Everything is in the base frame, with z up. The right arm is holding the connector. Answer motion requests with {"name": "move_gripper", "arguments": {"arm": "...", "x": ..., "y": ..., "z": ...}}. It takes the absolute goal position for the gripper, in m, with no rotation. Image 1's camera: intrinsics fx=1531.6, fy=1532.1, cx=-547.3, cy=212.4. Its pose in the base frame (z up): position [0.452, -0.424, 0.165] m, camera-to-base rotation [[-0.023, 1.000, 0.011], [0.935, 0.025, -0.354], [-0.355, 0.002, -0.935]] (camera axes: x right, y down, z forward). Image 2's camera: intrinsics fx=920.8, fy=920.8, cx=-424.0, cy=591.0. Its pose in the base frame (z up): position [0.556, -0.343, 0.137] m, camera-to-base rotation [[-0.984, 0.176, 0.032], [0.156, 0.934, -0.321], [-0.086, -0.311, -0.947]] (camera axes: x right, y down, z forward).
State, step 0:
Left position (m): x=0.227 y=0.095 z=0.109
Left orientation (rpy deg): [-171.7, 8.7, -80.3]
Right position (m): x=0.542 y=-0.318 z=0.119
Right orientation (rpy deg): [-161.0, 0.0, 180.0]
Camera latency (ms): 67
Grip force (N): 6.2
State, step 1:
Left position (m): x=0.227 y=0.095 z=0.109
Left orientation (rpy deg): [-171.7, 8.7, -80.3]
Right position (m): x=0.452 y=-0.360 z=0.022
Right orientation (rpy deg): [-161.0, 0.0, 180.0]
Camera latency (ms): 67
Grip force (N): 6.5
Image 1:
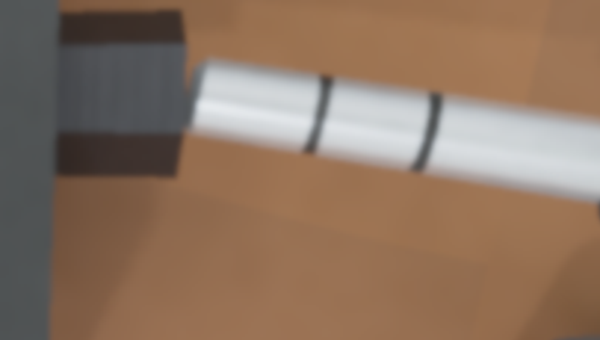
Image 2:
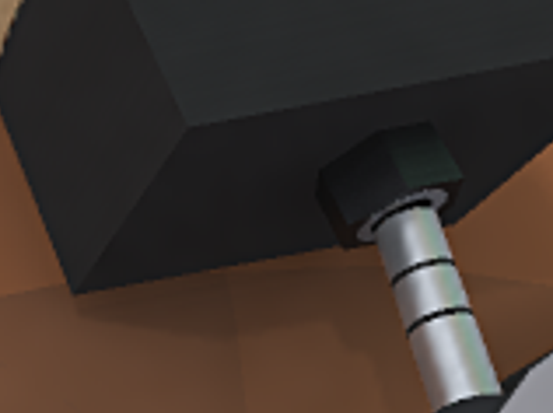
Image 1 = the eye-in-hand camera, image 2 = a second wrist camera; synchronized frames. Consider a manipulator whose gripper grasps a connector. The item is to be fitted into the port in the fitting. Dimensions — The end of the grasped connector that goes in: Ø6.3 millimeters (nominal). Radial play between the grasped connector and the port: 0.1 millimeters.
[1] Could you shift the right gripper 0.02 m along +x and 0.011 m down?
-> {"name": "move_gripper", "arguments": {"arm": "right", "x": 0.472, "y": -0.360, "z": 0.011}}
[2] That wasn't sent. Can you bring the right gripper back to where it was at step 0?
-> {"name": "move_gripper", "arguments": {"arm": "right", "x": 0.542, "y": -0.318, "z": 0.119}}
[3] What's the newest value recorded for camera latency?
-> 67 ms
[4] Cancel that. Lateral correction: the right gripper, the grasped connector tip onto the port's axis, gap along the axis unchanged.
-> {"name": "move_gripper", "arguments": {"arm": "right", "x": 0.452, "y": -0.360, "z": 0.022}}
